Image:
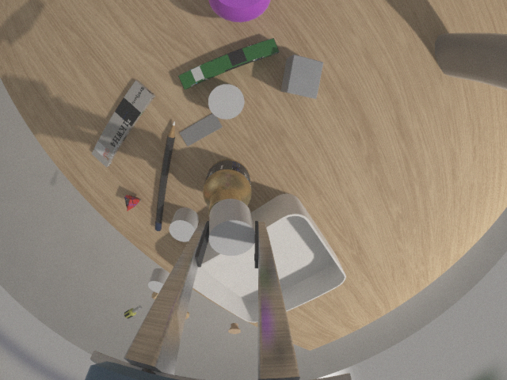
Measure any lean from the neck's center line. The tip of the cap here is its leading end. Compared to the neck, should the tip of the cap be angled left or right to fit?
Right.
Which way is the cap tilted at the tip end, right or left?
Left
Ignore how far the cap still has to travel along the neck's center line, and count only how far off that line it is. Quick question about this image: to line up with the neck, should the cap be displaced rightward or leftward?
It should be displaced leftward.
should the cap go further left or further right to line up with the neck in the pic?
further left
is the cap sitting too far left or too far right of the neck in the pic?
too far right
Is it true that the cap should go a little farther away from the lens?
Yes
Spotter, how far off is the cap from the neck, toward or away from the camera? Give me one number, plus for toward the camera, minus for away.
+6.9 mm
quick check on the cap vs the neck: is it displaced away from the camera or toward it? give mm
toward the camera, 6.9 mm
